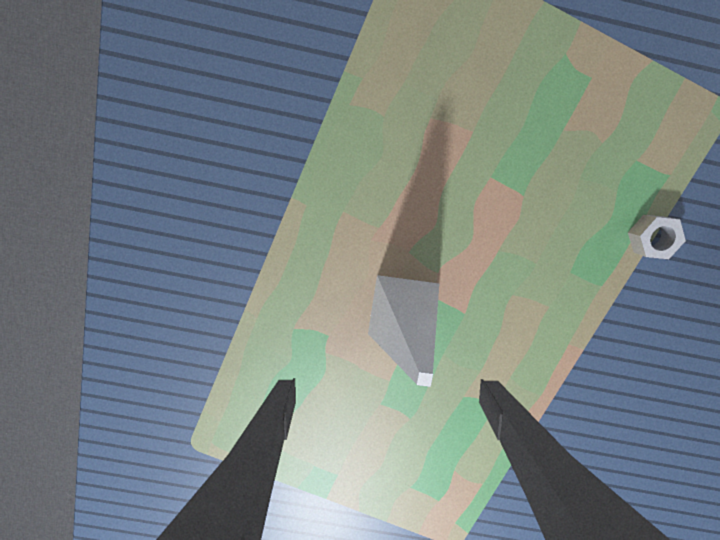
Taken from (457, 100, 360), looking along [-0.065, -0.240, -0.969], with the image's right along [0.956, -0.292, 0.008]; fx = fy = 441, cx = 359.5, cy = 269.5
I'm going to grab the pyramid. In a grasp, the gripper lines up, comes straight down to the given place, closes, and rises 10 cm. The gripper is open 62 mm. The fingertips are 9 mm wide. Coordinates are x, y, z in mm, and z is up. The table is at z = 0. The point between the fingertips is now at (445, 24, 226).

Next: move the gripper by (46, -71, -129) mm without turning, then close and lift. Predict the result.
A finger hits the pyramid on the way in.
